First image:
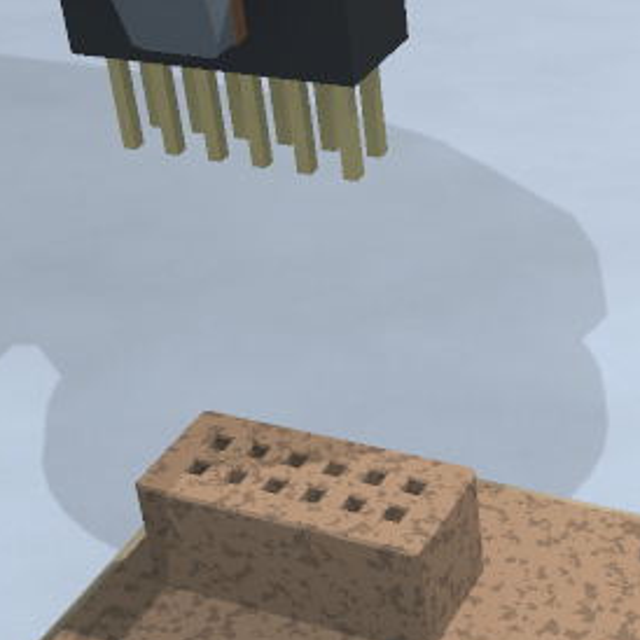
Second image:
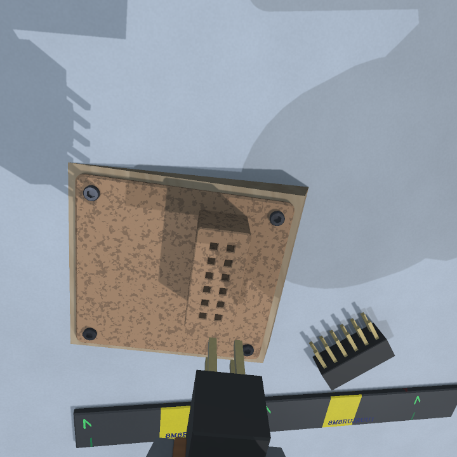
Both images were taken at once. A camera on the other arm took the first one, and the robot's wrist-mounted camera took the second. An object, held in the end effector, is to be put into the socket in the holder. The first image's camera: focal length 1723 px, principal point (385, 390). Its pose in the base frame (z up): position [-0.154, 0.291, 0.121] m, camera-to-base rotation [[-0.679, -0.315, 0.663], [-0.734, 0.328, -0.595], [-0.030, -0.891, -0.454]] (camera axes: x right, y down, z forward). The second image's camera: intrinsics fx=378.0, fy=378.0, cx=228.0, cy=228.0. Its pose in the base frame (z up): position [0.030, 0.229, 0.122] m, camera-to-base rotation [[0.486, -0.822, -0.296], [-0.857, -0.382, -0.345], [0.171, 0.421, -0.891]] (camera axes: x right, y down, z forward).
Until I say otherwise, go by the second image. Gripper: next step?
It's lined up and straight, so slide it straight in.
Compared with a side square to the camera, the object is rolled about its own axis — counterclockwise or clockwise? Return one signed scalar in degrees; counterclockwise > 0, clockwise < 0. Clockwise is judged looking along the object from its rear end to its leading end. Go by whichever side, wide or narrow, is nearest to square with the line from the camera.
-8
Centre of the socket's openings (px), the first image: (303, 476)
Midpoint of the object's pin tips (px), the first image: (253, 149)
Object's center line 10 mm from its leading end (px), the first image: (239, 56)
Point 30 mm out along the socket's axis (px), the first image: (268, 246)
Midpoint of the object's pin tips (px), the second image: (216, 389)
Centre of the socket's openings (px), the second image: (216, 283)
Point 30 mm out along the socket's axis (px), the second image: (216, 351)
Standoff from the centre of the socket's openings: 41.2 mm
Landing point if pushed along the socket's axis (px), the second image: (216, 283)
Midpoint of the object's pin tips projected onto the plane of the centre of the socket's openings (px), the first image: (303, 475)
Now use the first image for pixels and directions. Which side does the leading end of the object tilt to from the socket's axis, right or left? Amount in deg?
0°
